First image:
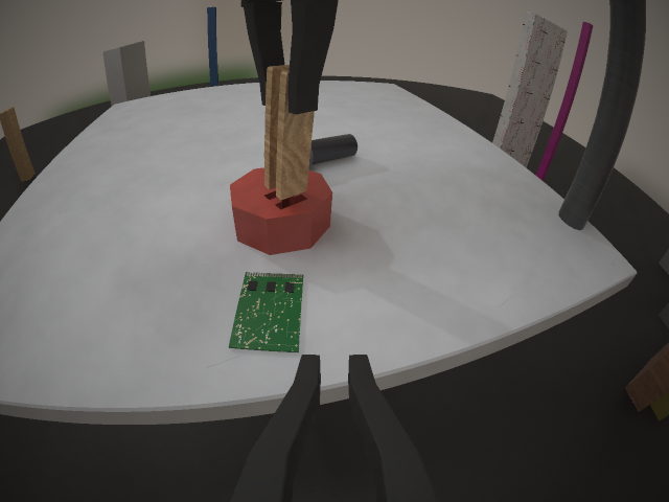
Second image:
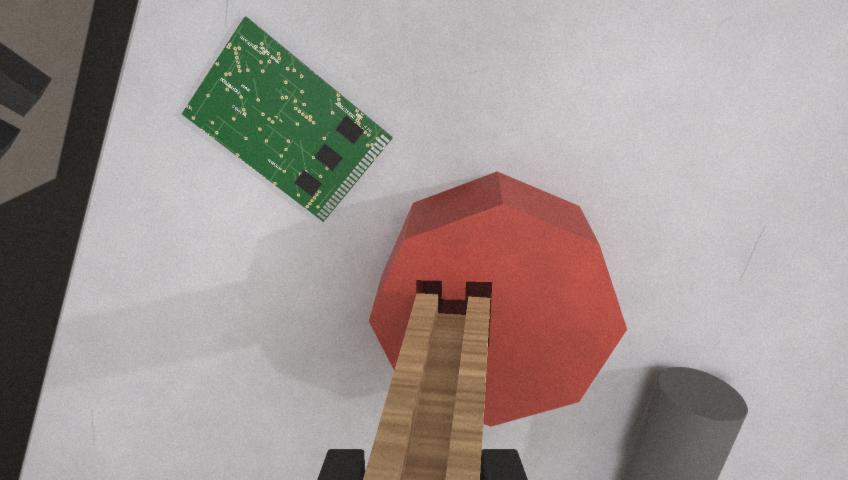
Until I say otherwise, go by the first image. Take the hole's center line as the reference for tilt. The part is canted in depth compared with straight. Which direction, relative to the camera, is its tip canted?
Away from the camera
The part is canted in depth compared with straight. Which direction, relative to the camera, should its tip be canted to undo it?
Toward the camera
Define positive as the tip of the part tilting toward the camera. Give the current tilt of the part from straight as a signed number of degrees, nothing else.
-3
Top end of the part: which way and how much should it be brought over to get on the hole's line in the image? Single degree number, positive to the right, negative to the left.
-3°
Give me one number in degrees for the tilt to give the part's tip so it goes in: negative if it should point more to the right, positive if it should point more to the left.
-3°
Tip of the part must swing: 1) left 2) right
2
